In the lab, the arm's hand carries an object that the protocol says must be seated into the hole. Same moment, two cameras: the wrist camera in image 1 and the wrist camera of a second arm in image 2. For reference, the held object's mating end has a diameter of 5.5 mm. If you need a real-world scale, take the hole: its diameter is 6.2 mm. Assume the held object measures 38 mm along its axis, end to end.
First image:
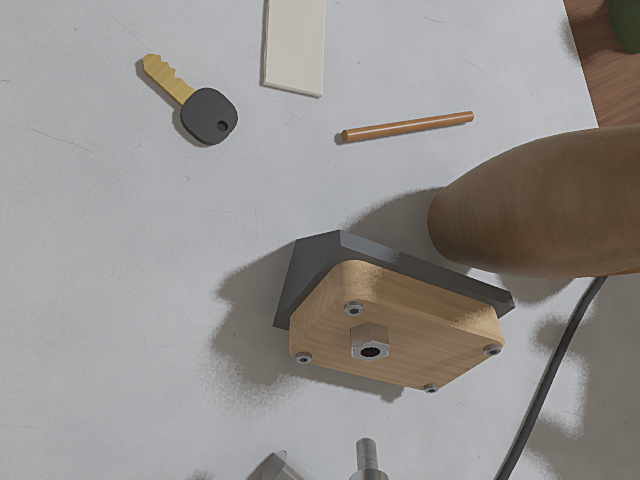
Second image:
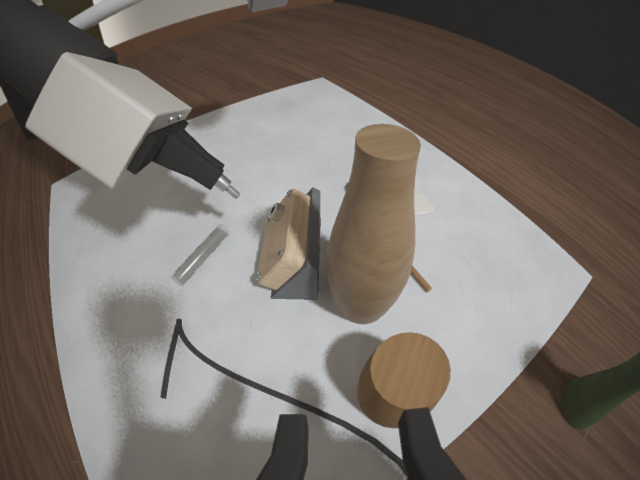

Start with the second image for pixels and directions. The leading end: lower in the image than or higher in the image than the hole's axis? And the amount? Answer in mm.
lower, 1 mm
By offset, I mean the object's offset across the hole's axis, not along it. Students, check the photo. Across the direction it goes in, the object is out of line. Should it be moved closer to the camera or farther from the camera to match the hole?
Closer
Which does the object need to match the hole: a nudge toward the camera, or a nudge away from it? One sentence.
It needs a nudge toward the camera.
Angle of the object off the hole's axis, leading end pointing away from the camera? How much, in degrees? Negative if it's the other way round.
3
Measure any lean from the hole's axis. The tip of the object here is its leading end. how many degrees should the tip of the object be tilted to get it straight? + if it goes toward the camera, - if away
+3°
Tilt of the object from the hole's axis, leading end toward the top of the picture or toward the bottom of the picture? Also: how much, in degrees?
down, 16°
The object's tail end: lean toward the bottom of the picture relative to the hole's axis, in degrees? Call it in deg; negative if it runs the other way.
-16
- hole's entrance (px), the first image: (370, 352)
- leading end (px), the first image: (365, 441)
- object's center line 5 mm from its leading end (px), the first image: (367, 458)
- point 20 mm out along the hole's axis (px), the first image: (377, 416)
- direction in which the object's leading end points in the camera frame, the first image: [0.00, -0.53, 0.85]
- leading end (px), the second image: (238, 196)
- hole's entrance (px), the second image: (272, 210)
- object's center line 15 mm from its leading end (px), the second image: (222, 183)
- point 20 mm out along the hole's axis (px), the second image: (247, 198)
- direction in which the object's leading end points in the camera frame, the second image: [0.67, 0.59, 0.44]
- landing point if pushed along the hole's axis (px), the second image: (270, 211)
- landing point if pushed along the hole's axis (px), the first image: (358, 356)
